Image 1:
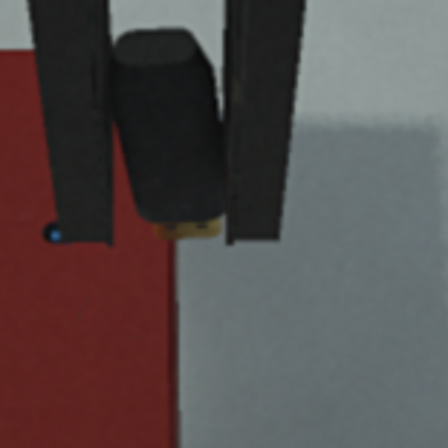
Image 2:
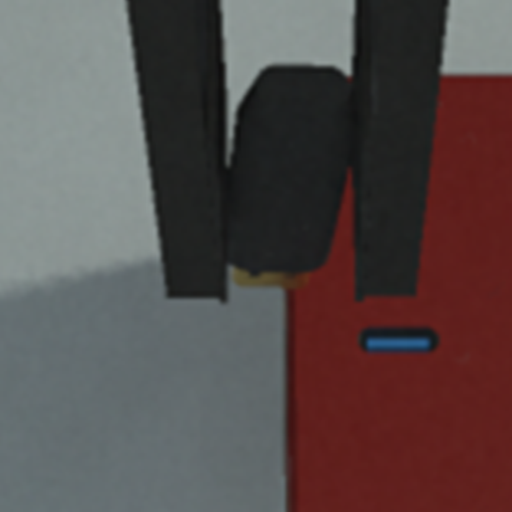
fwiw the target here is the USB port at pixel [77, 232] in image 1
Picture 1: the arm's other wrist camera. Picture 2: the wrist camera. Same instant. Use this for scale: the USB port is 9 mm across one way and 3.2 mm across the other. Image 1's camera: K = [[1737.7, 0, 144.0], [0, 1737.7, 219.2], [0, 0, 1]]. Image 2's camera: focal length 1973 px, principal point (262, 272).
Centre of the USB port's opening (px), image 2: (398, 339)
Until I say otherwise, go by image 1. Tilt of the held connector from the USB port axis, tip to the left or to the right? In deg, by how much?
4.1° right
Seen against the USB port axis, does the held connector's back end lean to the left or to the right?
Left
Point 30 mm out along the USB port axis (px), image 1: (58, 108)
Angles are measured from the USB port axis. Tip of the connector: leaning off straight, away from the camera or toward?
Toward
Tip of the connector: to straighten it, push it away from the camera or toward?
Away
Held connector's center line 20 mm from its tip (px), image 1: (173, 145)
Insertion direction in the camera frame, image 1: [0.04, 0.46, 0.89]
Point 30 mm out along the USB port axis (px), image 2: (417, 207)
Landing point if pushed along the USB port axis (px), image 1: (189, 257)
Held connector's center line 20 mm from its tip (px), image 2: (285, 189)
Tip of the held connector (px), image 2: (269, 278)
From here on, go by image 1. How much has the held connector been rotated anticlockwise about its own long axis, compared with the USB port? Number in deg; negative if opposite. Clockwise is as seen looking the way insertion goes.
0.0
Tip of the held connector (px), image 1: (188, 230)
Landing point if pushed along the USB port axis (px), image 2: (269, 308)
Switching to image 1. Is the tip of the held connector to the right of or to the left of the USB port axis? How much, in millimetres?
13.7 mm right
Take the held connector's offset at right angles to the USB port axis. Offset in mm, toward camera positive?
5.1 mm
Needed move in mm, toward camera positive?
-5.1 mm
